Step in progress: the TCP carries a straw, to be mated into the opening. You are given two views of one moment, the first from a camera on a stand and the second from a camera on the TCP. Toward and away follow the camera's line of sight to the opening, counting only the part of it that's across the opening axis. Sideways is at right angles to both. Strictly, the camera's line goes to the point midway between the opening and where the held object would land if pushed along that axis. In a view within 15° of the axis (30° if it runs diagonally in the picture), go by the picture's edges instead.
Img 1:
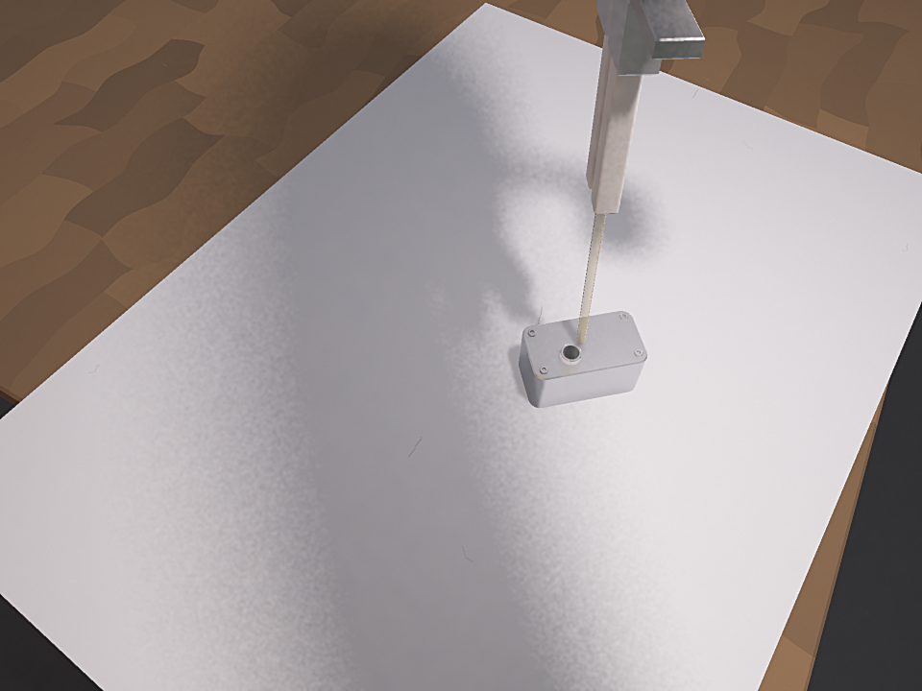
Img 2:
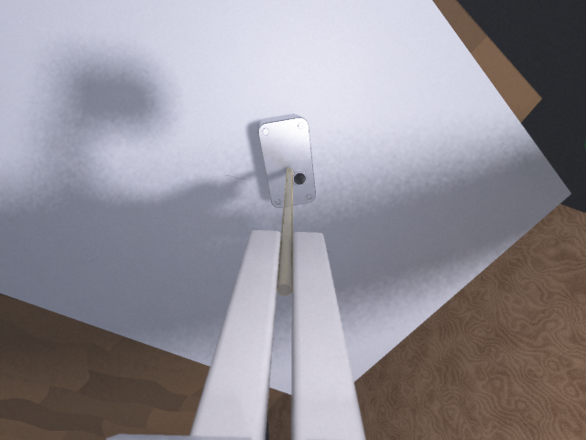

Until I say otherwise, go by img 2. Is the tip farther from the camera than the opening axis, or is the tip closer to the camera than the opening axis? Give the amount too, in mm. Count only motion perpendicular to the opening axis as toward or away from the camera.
closer, 8.8 mm

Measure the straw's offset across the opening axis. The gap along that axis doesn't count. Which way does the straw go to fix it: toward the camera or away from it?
Away from the camera, 8.8 mm.

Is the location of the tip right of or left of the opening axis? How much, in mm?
left, 4.0 mm

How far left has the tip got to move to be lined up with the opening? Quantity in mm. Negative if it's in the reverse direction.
-4.0

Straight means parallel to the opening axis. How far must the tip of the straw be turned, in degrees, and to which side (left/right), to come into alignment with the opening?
7.4 degrees, left
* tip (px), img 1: (580, 339)
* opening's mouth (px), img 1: (571, 352)
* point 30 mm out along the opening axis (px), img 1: (578, 320)
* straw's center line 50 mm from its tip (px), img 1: (591, 271)
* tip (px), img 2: (289, 171)
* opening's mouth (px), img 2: (299, 178)
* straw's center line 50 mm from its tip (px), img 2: (288, 196)
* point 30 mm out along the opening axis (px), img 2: (307, 192)
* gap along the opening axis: 0.4 mm
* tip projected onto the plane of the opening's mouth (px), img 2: (289, 171)
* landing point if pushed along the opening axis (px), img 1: (580, 340)
